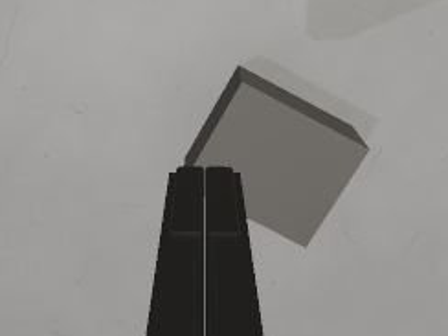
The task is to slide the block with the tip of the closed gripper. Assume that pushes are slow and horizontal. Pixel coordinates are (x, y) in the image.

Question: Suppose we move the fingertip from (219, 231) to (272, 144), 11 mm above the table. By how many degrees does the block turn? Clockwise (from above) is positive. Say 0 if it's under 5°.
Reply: 0
